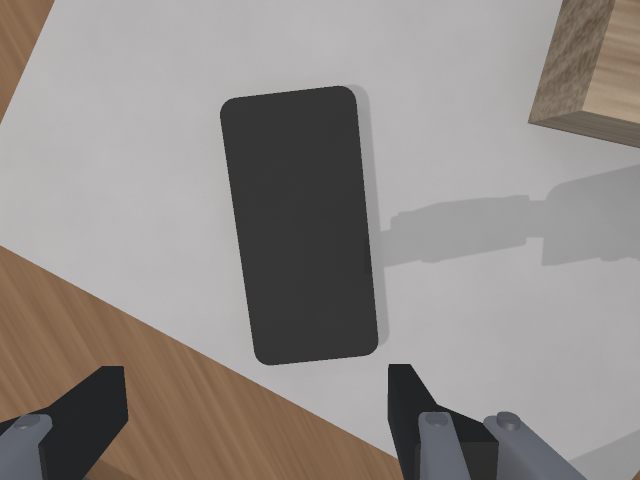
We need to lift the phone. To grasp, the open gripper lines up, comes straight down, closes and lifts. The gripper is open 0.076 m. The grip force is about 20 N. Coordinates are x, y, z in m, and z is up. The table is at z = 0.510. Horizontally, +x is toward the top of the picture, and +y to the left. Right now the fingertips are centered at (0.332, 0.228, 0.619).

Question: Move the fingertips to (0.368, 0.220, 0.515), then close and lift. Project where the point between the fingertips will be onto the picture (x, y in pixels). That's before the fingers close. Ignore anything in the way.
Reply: (301, 224)

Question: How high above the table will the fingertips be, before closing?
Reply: 0.005 m

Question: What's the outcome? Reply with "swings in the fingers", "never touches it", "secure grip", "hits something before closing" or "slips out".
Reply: secure grip

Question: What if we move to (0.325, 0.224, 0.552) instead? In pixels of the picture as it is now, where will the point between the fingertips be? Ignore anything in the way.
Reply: (290, 330)

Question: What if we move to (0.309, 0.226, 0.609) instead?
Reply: (270, 442)
